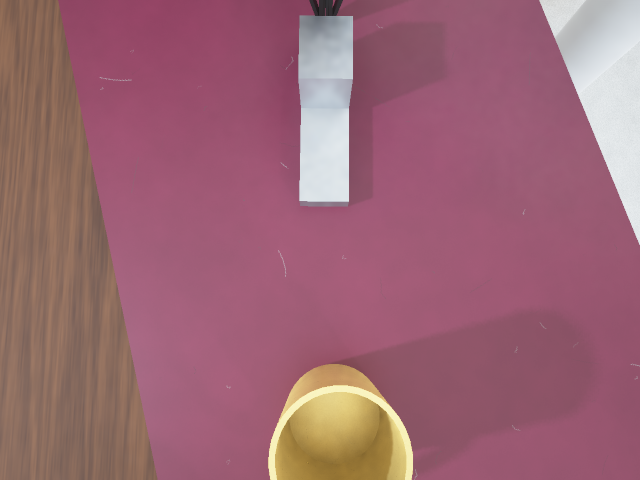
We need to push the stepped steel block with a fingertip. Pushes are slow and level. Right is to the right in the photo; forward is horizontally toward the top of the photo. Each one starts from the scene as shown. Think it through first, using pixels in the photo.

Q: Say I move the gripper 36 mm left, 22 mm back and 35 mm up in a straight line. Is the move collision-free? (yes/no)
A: Path of the gripper's tip: [325, 17] to [273, 13]
Height above the table: 9 mm to 44 mm
Nothing is in the way.
Answer: yes

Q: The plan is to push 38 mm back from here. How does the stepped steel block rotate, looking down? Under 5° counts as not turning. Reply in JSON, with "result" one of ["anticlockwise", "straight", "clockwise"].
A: Center of mass: [325, 96]
Path: [325, 17] to [325, 62]
The line of the push goes through the center of mass.
That leaves almost no lever to turn it.
Answer: {"result": "straight"}
